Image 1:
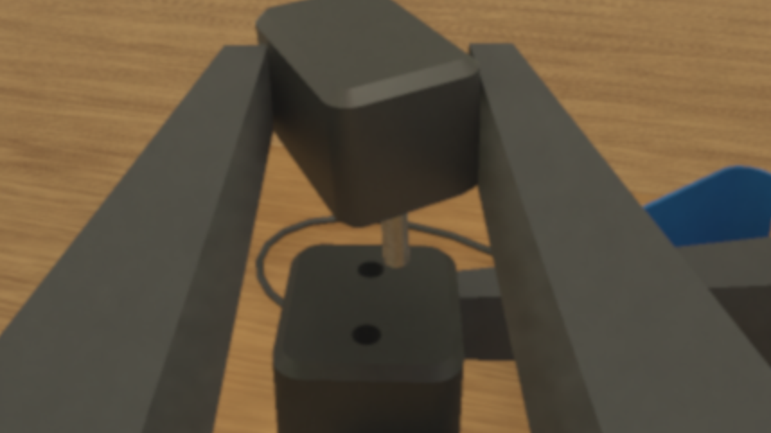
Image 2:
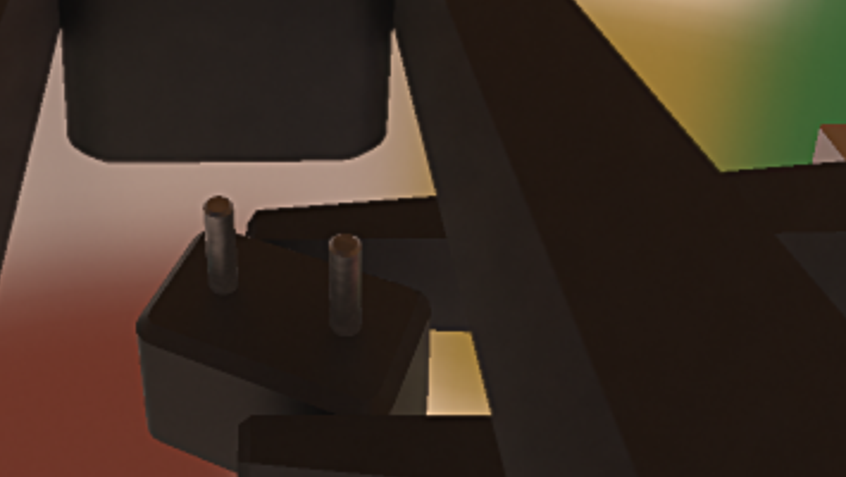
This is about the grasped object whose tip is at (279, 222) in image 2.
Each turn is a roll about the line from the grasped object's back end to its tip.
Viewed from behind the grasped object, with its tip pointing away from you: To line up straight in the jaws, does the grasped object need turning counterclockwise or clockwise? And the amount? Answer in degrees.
clockwise, 24°

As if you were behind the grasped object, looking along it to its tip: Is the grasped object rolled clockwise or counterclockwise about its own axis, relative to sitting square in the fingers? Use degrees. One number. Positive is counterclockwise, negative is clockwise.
24

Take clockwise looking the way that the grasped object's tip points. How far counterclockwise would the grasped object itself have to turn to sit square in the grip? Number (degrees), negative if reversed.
-24
